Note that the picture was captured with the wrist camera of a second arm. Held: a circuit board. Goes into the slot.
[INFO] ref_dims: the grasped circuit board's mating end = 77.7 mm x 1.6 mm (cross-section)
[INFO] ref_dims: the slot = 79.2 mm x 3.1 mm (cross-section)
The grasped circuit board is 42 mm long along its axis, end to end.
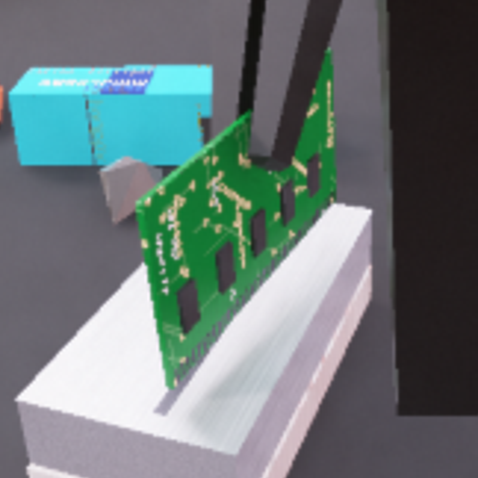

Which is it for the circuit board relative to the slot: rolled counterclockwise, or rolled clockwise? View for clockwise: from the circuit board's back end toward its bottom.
clockwise

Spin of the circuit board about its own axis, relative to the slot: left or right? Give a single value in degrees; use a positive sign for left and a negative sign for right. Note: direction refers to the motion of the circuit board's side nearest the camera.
+7

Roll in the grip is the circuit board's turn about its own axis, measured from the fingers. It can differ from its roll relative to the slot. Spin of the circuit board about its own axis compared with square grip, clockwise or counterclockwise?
clockwise

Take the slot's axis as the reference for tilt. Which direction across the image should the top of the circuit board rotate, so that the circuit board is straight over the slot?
Right

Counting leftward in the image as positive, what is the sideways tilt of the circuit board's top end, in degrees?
3°

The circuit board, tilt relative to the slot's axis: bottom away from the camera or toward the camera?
away

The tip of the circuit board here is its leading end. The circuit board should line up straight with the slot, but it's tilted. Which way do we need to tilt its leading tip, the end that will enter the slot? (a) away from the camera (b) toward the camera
b
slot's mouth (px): (237, 302)
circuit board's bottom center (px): (264, 280)
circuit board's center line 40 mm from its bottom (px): (250, 120)
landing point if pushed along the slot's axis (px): (264, 302)
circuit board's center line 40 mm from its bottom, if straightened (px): (259, 117)
